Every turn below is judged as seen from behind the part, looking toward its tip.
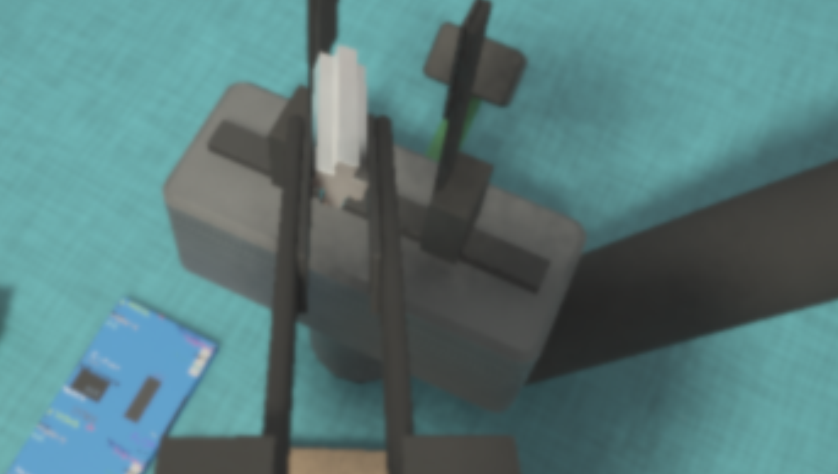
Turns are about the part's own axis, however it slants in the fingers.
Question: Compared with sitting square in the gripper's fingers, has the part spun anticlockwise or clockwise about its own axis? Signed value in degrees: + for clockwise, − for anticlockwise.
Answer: 19
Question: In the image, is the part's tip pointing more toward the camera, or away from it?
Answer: Away
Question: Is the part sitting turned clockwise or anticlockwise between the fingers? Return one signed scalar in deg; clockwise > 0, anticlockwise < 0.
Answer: 19
